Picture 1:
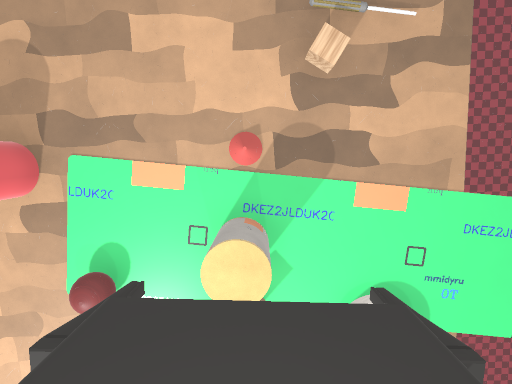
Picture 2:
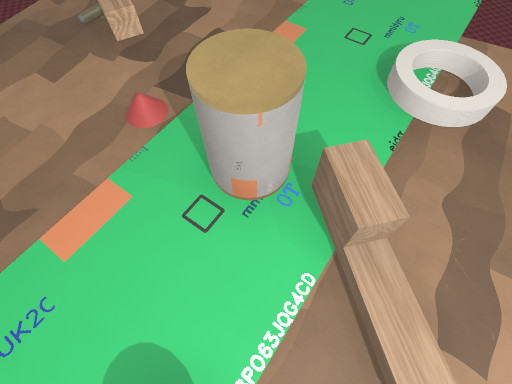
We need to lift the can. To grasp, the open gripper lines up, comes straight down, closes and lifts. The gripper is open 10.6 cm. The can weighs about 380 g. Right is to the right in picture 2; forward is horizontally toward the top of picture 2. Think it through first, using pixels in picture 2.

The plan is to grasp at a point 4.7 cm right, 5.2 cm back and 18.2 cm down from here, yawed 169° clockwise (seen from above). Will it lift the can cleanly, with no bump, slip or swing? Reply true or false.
Open fingertips: (225, 156) and (278, 51)
Their height above the table: 8.5 cm
Way in: clear.
The fingers overlap it by 2.5 cm from their tips.
Width at the pads: 7.3 cm
Once gripped, the pads press on it about 5° from head-on.
Weight: about 380 g
Center of mass: (248, 125), 0.6 cm horizontally from the middle of where it's gripped
The pads can hold that.
Answer: true
